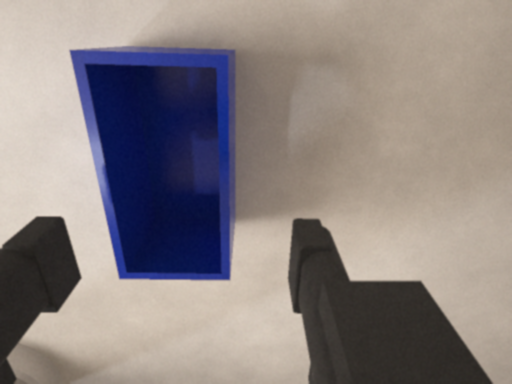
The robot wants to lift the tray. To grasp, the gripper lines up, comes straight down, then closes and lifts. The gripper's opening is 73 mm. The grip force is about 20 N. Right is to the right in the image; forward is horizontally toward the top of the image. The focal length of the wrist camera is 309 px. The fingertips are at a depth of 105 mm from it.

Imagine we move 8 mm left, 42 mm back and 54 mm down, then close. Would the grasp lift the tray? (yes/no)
yes

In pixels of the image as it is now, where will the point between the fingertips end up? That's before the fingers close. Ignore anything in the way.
(194, 251)

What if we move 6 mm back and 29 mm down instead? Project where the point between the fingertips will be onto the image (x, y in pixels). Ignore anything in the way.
(197, 219)

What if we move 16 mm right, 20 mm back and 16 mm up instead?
(230, 330)
